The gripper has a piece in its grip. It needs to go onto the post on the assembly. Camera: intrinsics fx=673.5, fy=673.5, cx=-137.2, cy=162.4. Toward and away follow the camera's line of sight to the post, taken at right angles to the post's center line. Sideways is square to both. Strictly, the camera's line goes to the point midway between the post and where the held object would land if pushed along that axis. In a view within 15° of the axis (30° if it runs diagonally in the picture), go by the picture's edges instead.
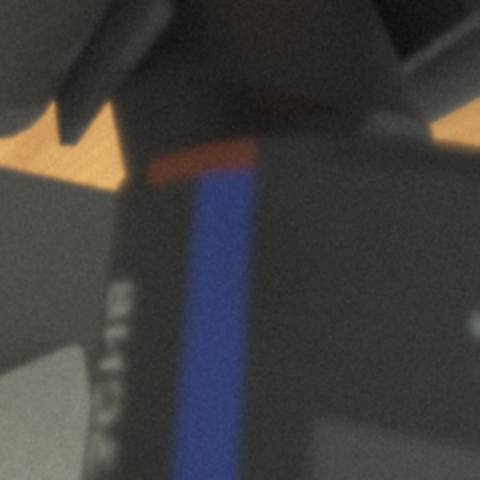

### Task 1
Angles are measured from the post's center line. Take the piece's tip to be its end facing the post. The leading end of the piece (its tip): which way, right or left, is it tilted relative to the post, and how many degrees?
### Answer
Right, 16.8°
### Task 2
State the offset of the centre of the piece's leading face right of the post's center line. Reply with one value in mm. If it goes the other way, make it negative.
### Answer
2
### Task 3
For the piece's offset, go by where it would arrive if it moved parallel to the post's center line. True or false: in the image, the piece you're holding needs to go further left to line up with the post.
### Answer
True
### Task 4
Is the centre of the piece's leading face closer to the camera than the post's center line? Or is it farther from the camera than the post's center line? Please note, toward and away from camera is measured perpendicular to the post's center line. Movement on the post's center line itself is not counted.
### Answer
Closer
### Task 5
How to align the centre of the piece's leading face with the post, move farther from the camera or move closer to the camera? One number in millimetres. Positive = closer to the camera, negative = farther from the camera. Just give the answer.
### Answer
-2
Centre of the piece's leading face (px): (321, 209)
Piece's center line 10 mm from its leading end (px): (316, 401)
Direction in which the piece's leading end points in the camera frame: [0.23, -0.93, 0.30]
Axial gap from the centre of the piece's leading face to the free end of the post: 3 mm
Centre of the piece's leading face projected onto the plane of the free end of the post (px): (304, 160)
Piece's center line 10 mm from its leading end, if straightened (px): (390, 405)
